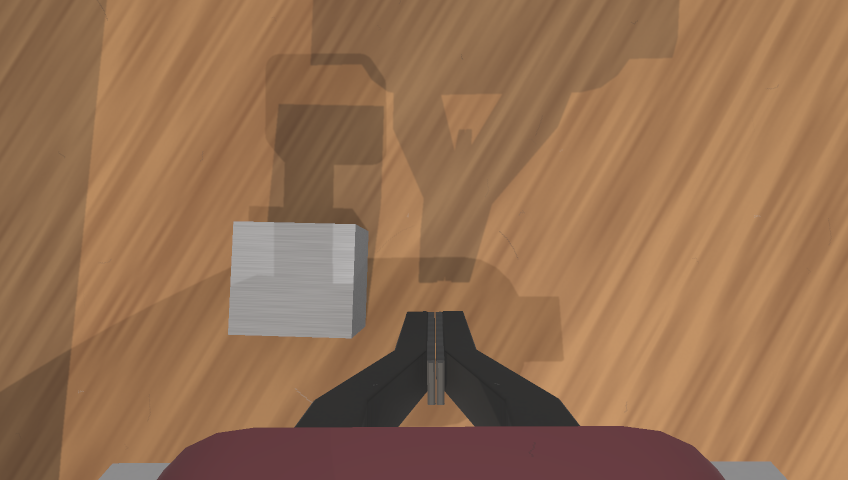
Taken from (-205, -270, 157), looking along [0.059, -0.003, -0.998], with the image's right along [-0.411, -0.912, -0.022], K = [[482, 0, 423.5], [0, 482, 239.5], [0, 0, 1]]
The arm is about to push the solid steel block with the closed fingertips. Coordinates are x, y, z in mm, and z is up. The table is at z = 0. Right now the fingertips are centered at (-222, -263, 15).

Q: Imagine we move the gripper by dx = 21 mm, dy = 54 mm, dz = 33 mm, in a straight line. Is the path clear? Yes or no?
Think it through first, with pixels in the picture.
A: Path of the gripper's tip: (435, 330) to (177, 362)
Height above the table: 15 mm to 48 mm
After 16 mm, a finger hits the solid steel block at (350, 338).
Answer: No

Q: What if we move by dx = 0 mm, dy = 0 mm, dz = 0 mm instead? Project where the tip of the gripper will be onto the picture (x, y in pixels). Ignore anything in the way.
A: (434, 329)

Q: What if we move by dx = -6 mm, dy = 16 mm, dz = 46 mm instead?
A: (374, 422)
